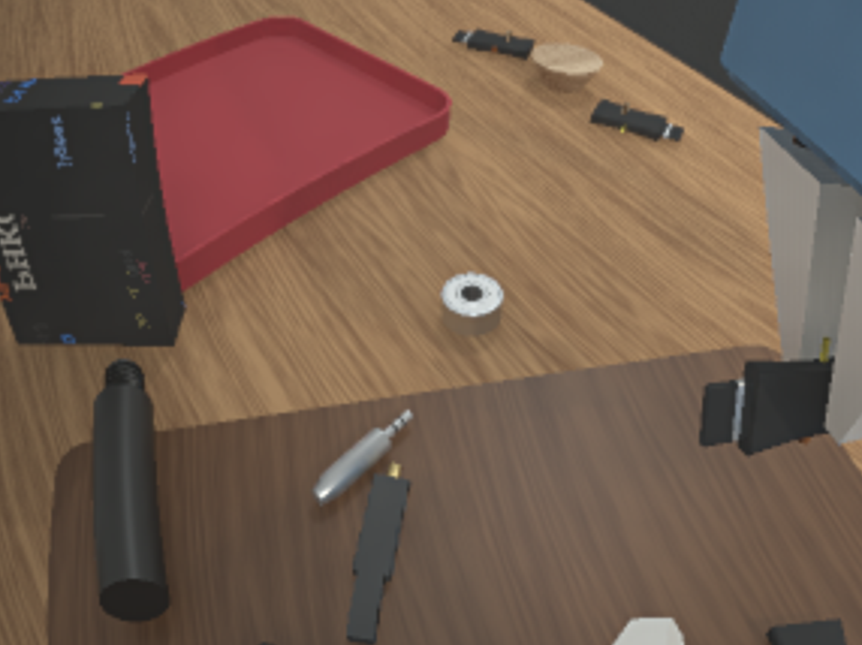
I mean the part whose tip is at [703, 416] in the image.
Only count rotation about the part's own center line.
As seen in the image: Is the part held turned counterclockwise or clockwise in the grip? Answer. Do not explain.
Counterclockwise

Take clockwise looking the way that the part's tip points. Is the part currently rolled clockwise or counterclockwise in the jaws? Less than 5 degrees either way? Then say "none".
Clockwise

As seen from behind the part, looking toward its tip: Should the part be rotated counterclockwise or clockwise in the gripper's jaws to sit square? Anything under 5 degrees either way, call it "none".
Counterclockwise
